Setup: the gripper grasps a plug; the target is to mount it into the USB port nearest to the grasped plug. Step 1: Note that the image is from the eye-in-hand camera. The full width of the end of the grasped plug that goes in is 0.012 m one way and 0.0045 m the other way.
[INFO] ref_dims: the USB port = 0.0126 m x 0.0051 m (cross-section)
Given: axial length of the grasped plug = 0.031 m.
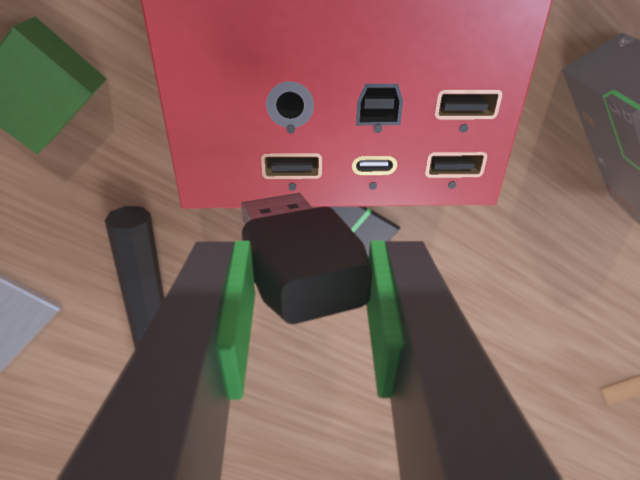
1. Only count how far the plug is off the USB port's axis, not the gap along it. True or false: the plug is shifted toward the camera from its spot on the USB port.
True

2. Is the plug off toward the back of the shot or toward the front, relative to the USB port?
Toward the front

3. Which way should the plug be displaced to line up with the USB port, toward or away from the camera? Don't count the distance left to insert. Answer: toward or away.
away

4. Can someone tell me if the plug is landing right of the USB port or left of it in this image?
It's landing left of it.

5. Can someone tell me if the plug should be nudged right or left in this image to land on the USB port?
It should be nudged right.

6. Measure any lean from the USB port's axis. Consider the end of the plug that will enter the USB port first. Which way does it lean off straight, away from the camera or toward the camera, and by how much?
Away from the camera, 8°

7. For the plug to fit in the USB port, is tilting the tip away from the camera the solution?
No

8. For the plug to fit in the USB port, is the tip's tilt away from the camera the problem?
Yes

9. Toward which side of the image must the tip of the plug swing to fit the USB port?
Right

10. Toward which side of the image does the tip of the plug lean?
Left
